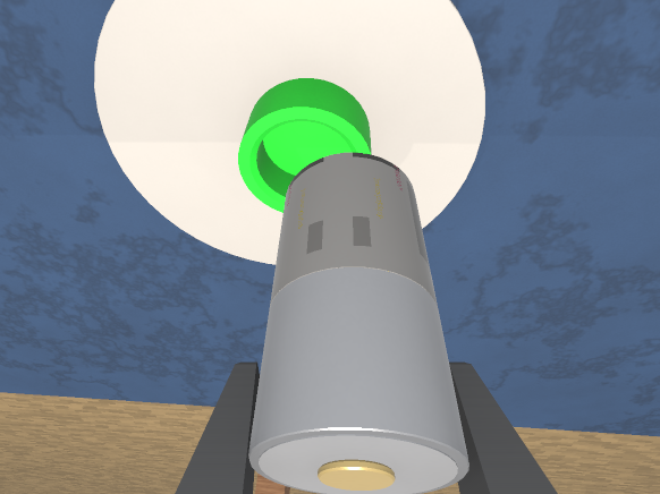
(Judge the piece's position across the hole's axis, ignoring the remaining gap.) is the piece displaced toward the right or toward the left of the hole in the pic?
toward the right

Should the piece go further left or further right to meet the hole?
left

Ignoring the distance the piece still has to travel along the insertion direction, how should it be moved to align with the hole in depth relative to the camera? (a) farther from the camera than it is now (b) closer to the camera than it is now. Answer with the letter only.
a
